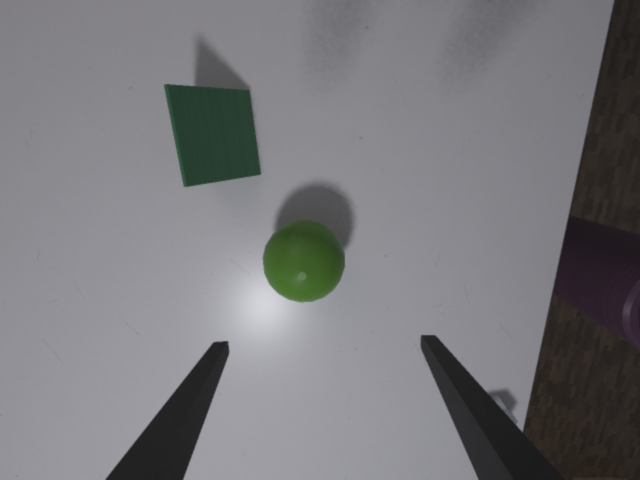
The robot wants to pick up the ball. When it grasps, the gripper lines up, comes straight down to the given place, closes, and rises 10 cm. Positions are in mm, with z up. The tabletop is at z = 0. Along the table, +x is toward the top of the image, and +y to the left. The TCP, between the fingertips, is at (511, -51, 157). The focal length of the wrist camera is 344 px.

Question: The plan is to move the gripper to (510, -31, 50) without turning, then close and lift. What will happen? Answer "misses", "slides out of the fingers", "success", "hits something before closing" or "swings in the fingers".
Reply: slides out of the fingers

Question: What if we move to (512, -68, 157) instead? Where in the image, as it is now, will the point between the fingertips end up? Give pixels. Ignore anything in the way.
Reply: (372, 342)

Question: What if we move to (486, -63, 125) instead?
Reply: (348, 354)

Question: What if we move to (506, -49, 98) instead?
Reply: (318, 289)

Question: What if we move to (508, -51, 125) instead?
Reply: (323, 310)

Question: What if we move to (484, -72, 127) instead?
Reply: (368, 358)

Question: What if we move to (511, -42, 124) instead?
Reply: (303, 302)

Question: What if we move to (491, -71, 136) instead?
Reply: (369, 357)

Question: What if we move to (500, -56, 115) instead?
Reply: (333, 315)
